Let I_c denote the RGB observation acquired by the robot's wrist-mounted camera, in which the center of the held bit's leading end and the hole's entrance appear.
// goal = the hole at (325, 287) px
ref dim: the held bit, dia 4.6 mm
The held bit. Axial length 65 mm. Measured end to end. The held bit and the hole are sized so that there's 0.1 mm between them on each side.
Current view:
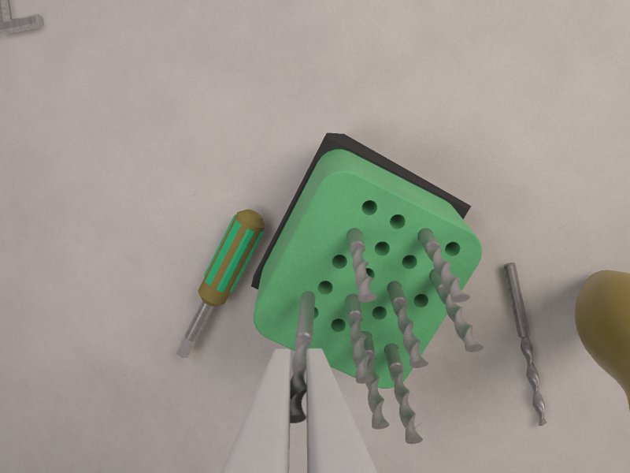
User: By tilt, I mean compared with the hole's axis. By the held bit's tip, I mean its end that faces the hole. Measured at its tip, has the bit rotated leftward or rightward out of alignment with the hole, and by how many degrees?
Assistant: Rightward, 2°
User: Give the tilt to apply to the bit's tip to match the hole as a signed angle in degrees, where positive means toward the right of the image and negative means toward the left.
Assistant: -2°
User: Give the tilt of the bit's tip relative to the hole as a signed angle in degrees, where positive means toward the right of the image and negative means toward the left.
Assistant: +2°
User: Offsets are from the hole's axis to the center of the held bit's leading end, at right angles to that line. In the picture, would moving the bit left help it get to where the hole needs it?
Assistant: No
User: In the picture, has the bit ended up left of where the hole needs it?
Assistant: Yes
